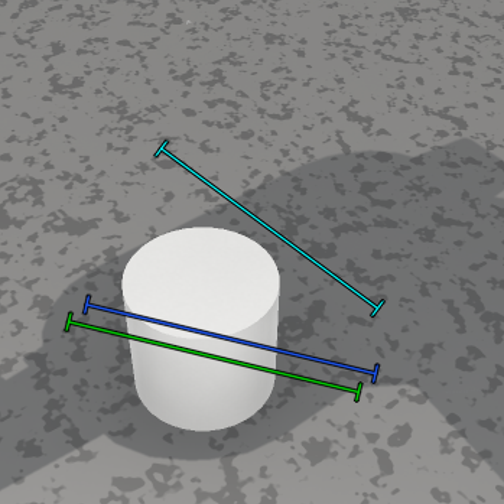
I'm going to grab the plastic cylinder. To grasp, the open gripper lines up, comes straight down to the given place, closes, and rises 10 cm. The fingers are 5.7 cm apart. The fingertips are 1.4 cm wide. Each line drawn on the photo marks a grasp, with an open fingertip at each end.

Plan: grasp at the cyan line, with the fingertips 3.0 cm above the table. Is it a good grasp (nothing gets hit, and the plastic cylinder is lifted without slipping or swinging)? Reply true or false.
false
